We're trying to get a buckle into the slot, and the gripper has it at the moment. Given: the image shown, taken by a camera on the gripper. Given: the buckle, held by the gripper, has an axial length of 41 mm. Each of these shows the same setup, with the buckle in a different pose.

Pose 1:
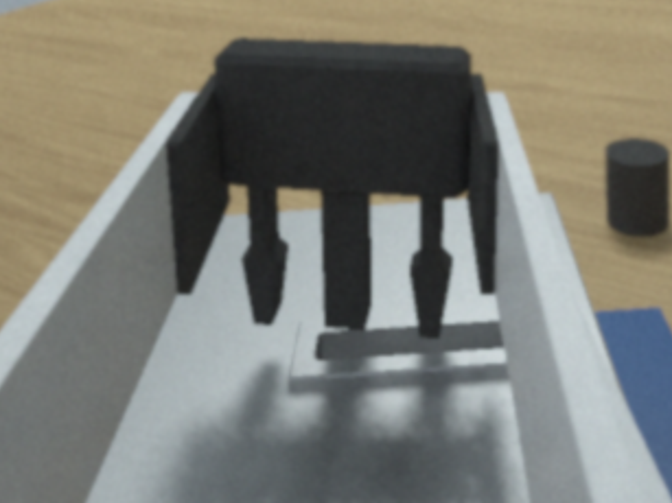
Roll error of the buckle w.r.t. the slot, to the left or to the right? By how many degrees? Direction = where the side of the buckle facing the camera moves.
7° left

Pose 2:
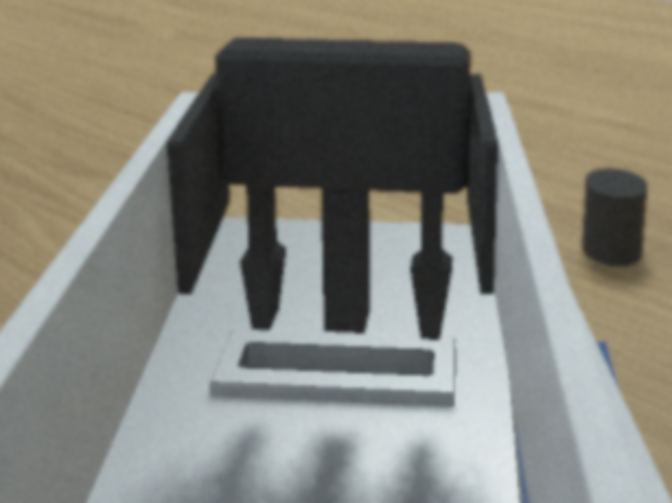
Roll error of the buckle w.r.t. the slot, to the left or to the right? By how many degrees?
2° left

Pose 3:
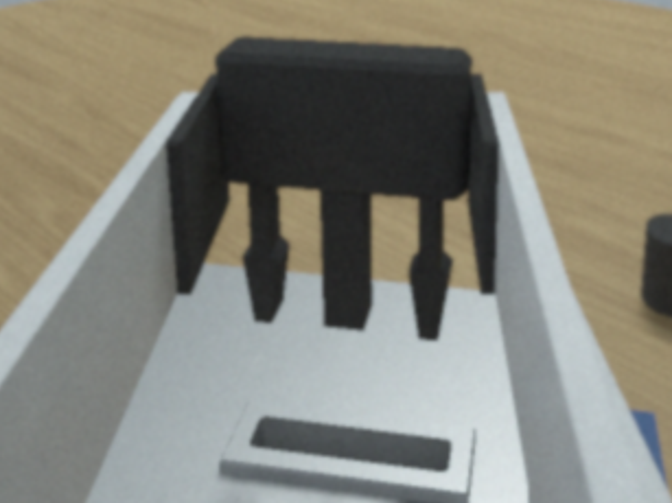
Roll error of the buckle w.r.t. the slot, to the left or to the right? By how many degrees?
0°
